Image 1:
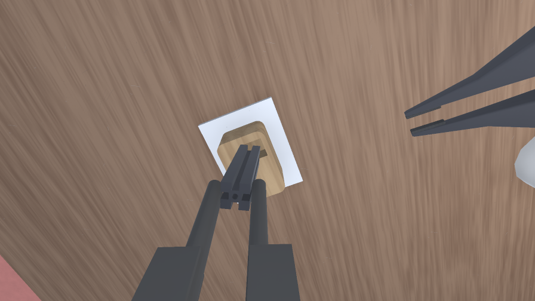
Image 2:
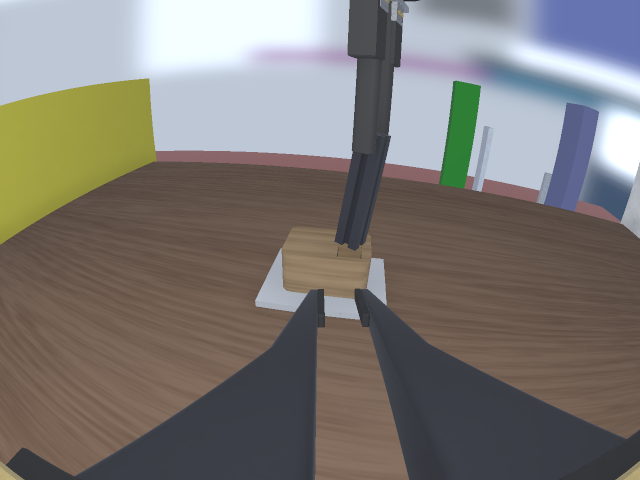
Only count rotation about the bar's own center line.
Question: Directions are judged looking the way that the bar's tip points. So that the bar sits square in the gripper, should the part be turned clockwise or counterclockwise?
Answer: Counterclockwise
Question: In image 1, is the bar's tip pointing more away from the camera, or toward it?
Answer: Away
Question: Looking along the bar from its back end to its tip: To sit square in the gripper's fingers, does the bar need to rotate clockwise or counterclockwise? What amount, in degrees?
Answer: Counterclockwise, 5°
